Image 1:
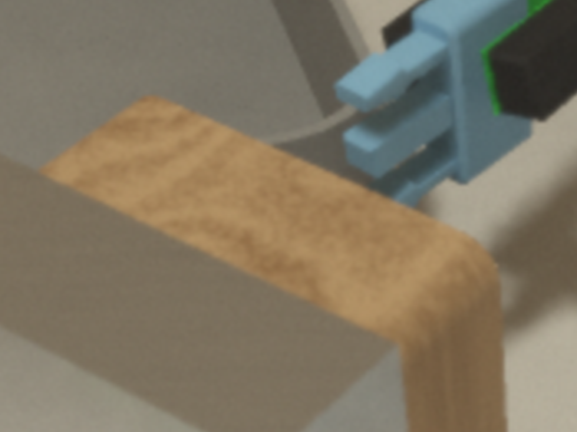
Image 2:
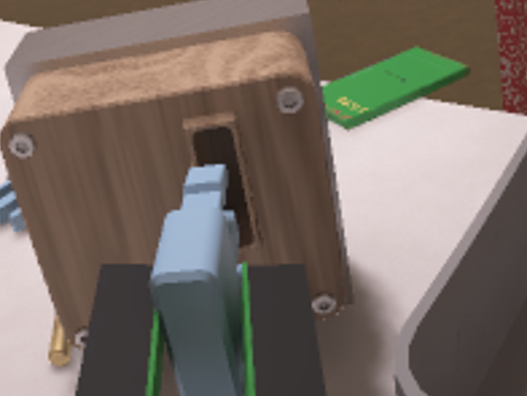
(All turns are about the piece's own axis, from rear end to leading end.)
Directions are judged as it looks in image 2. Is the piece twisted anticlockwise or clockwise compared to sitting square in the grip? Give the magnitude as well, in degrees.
anticlockwise, 10°
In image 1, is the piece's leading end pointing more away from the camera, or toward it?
toward
